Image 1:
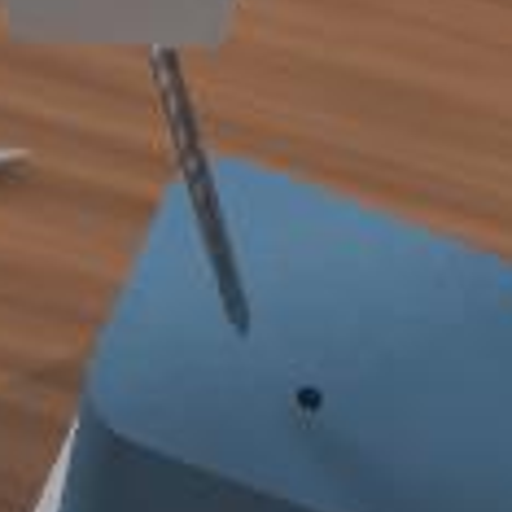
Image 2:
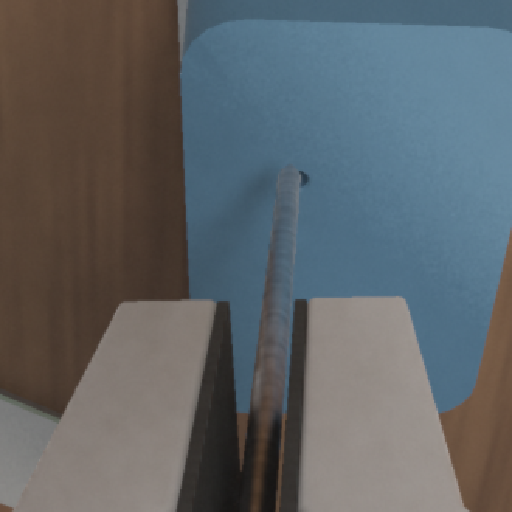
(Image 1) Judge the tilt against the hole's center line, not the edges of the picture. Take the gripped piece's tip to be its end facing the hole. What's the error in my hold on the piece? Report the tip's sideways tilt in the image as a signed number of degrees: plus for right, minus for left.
21°

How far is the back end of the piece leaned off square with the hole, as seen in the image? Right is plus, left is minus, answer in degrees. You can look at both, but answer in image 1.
-21°

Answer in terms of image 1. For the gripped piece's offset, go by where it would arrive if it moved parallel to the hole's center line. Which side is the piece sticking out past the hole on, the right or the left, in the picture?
left

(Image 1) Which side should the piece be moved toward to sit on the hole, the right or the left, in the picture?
right

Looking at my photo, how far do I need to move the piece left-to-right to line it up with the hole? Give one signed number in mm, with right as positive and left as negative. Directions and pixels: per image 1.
+8.8 mm
